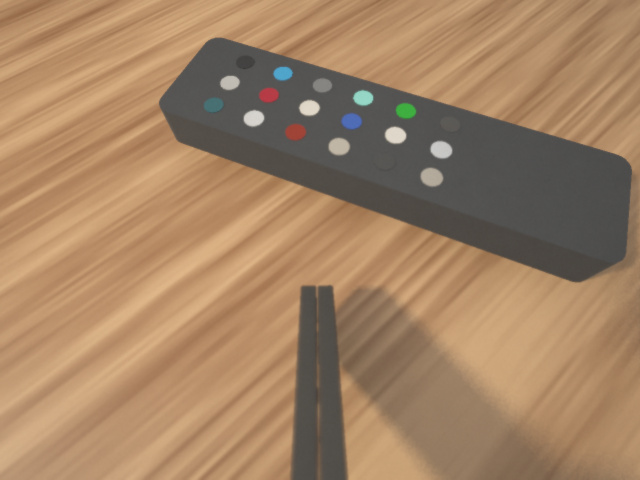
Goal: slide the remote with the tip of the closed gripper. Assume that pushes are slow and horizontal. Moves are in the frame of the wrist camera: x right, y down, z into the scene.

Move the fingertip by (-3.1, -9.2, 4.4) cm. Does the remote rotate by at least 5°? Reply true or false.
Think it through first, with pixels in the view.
The push goes from (317, 310) to (240, 63).
In the view, it goes mostly up.
The center of mass is at (380, 148). Projected to the push's height, it's at (381, 143).
The push's line passes left of the center of mass.
Pushing up, left of the center of mass, turns it clockwise.
Answer: true
